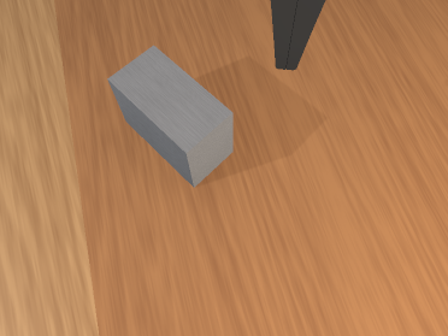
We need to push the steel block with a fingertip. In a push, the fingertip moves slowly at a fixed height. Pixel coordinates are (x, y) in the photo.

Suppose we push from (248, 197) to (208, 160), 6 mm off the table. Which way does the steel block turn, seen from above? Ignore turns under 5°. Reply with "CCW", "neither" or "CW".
neither
